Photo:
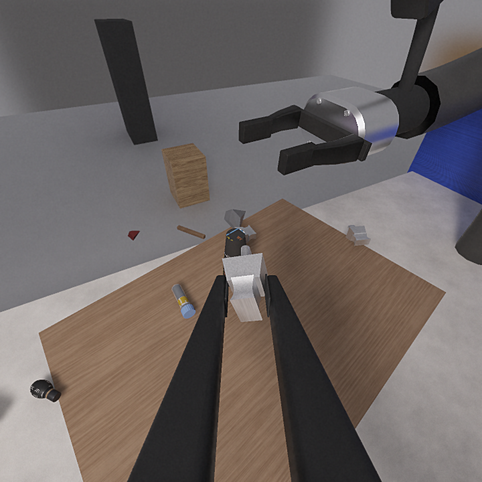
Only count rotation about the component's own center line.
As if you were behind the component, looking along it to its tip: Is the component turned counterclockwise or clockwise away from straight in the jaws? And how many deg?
counterclockwise, 13°
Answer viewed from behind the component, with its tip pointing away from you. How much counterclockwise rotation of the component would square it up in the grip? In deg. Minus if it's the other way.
-13
